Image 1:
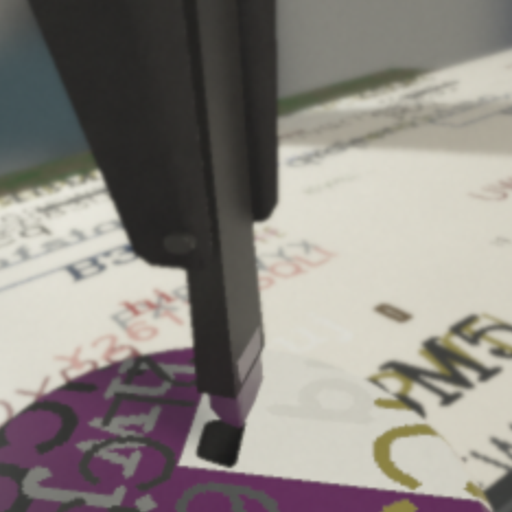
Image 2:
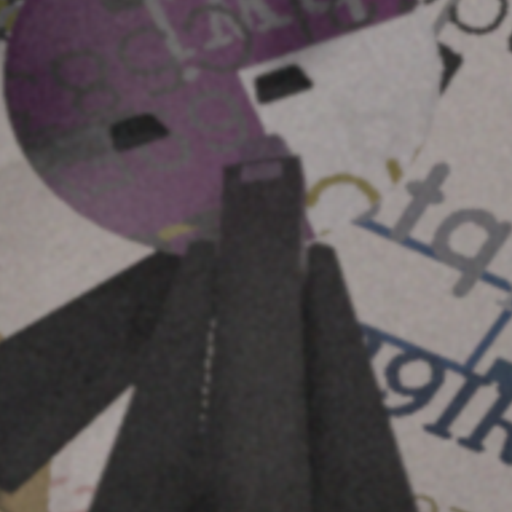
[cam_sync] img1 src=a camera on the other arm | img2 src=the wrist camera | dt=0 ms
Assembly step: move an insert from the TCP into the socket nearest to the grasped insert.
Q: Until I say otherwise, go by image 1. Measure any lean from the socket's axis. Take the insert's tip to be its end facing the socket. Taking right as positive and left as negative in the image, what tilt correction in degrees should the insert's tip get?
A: -3.9°

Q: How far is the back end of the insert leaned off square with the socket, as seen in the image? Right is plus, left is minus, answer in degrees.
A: -3.9°

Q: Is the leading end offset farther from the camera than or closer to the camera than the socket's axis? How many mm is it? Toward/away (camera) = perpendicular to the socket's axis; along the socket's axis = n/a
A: 3.4 mm closer

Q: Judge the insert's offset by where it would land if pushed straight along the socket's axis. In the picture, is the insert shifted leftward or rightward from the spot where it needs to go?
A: It's shifted rightward.

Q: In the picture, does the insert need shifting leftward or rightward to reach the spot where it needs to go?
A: It needs shifting leftward.

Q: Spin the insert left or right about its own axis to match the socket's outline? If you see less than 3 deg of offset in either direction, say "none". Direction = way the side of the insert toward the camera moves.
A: Right

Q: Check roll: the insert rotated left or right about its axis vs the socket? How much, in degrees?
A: 10.3 deg left

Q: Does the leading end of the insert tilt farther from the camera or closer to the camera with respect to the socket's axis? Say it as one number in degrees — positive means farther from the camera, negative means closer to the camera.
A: 0.6
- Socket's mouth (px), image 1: (220, 440)
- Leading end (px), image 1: (237, 410)
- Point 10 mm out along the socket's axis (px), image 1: (218, 359)
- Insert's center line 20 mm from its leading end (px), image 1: (218, 218)
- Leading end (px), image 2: (265, 143)
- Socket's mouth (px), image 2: (280, 83)
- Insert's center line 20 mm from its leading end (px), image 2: (261, 289)
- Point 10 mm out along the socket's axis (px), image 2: (285, 141)
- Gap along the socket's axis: 6.6 mm
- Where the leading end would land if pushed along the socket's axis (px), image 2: (264, 106)
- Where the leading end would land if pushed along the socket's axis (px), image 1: (238, 463)
